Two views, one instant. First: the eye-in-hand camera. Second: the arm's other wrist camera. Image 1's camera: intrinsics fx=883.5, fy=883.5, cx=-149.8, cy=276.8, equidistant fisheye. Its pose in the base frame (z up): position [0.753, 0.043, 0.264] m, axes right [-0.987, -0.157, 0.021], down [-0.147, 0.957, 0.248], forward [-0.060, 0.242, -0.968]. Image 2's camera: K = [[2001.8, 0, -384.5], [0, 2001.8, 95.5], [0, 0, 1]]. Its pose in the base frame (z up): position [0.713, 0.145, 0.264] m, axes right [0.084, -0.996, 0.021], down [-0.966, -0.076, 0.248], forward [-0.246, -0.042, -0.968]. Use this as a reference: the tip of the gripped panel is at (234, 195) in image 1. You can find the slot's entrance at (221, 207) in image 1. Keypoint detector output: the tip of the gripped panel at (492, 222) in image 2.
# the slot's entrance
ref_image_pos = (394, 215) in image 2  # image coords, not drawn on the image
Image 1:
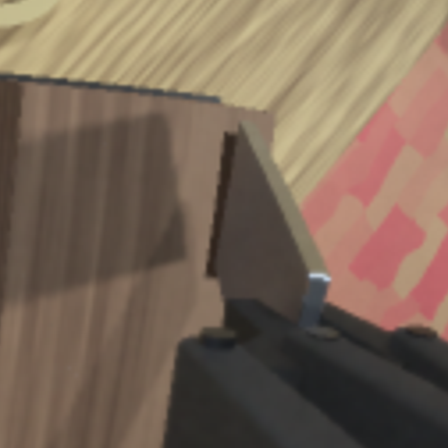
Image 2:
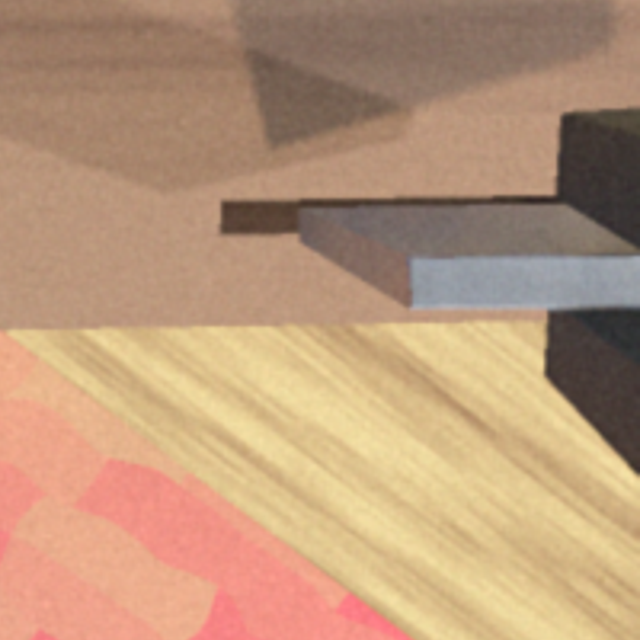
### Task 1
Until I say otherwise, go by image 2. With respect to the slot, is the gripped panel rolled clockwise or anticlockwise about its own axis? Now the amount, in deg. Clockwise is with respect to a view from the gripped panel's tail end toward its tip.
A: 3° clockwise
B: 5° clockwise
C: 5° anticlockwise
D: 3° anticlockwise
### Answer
D

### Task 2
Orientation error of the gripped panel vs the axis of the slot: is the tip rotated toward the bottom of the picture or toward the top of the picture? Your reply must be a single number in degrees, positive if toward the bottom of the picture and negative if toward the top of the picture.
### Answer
15

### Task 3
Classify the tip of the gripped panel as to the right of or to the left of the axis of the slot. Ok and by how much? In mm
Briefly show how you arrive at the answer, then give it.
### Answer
Tip at (492, 222), slot at (394, 215)
Gap along the axis ≈ 11.4 mm
Pushed straight in, it lands at (440, 186)
Its miss has a component of 43.3 px to the right
Scale that way ≈ 10.24 px/mm
Offset = 43.3 / 10.24 = 4.2 mm
So: right, 4.2 mm

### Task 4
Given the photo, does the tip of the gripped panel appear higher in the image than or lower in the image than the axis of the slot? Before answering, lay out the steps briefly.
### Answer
Tip at (492, 222), slot at (394, 215)
Gap along the axis ≈ 11.4 mm
Pushed straight in, it lands at (440, 186)
Its miss has a component of 28.6 px toward the top of the picture
Scale that way ≈ 9.92 px/mm
Offset = 28.6 / 9.92 = 2.9 mm
So: higher

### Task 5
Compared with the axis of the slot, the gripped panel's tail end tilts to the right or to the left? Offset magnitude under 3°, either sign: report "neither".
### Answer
left

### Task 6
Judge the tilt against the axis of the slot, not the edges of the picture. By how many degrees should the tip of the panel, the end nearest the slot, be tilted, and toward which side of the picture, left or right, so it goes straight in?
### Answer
15° to the left
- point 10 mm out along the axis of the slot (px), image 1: (240, 215)
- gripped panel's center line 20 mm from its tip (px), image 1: (248, 235)
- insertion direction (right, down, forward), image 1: [-0.02, -0.25, 0.97]
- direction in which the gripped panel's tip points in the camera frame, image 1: [0.25, -0.46, 0.85]
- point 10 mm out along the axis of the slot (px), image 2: (437, 248)
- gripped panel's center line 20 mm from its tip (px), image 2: (538, 234)
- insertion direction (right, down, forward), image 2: [-0.02, -0.25, 0.97]
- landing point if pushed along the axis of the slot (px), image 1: (213, 187)

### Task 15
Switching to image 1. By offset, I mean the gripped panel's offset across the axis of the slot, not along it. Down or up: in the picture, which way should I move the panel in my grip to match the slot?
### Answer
down

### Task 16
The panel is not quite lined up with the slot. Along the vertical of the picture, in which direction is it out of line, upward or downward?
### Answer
Upward
